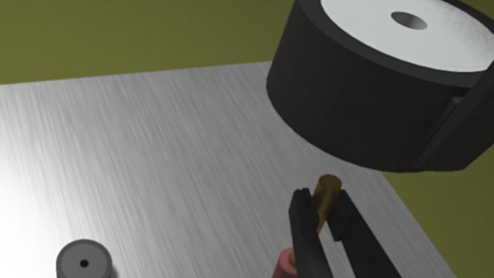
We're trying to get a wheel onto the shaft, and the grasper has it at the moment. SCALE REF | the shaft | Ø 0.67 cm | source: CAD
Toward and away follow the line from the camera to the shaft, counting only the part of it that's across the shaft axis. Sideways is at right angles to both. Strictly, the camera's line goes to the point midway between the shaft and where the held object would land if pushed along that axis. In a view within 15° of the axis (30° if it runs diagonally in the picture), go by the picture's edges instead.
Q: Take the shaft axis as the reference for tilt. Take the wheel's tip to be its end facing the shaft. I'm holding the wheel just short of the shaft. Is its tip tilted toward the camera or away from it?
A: Toward the camera.
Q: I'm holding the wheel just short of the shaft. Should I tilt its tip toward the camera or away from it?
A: Away from the camera.
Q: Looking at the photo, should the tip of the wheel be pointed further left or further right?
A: It should be pointed further right.
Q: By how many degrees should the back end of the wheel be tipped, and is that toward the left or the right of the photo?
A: 7°, toward the left.
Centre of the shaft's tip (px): [331, 180]
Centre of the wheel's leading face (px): [358, 106]
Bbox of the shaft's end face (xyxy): [322, 174, 340, 186]
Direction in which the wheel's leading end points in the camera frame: [-0.13, 0.63, 0.77]
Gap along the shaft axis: 25.3 mm
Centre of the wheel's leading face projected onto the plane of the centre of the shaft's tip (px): [328, 177]
